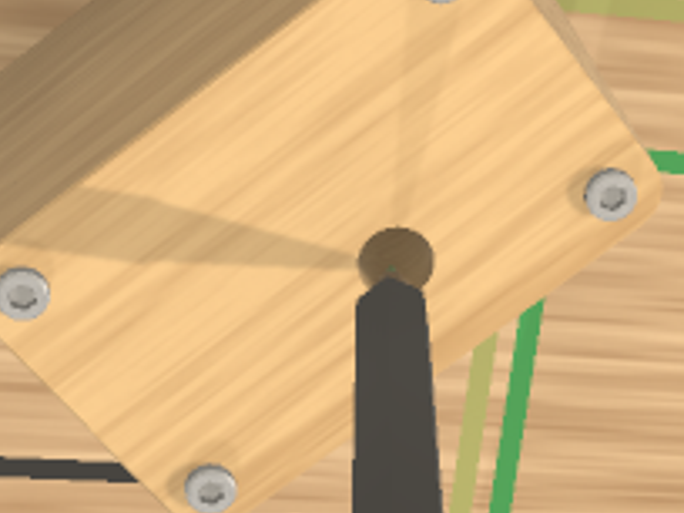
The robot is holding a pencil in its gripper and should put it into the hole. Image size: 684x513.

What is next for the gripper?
Tilt the pencil's rear end 4° right and 10° to the far side, pivoting on its leading end. Shift the pencil 0.7 mm right. Then push it straight in.
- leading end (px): (391, 269)
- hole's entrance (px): (396, 263)
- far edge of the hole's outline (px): (406, 296)
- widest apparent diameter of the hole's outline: 78 px
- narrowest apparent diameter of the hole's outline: 70 px
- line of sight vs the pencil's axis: 15°
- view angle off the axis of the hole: 25°
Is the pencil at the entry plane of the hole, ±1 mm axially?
yes
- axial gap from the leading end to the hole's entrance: 0.2 mm
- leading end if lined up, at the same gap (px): (396, 263)
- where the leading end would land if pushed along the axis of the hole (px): (391, 268)
